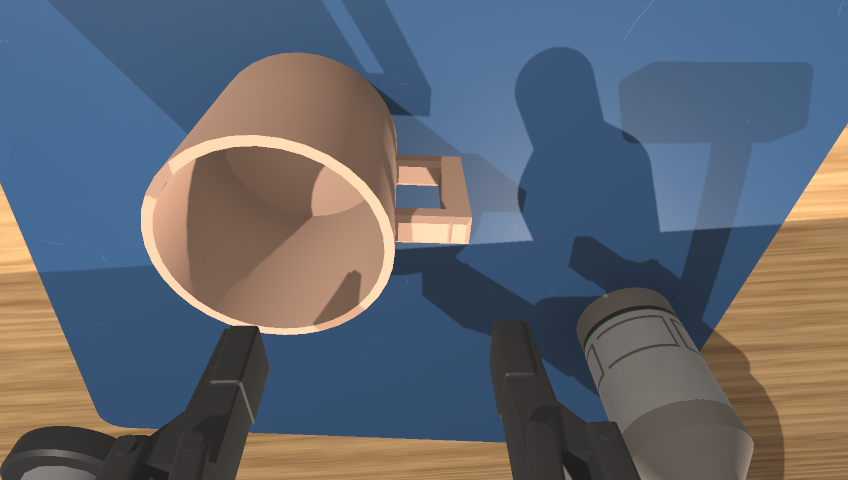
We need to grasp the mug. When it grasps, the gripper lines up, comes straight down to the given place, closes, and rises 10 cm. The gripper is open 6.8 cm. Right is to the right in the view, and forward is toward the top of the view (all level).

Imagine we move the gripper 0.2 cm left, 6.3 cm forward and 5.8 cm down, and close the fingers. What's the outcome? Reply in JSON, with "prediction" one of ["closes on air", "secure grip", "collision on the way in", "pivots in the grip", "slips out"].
{"prediction": "closes on air"}

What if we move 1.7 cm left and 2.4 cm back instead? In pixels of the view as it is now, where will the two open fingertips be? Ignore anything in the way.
(226, 397) and (434, 392)

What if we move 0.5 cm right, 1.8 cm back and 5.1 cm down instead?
(312, 280) and (481, 277)
